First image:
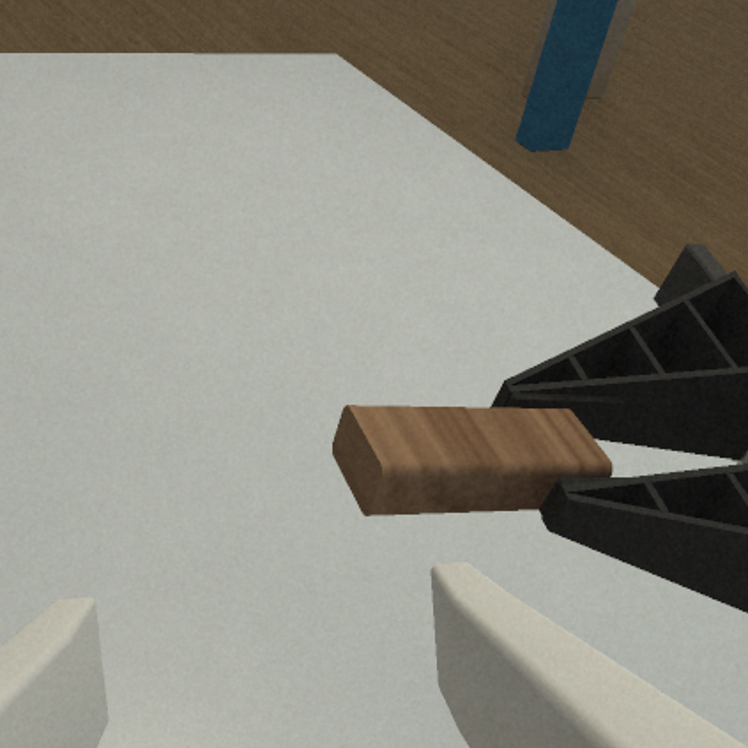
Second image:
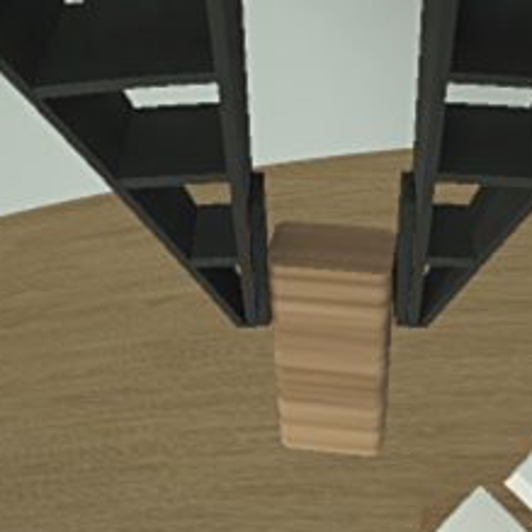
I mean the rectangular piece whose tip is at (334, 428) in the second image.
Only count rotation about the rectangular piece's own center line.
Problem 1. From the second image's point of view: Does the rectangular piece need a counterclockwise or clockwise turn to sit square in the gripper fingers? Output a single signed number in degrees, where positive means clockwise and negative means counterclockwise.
-8

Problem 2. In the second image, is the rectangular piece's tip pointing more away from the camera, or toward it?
away

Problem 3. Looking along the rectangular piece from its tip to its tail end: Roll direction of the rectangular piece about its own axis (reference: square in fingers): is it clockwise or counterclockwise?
counterclockwise
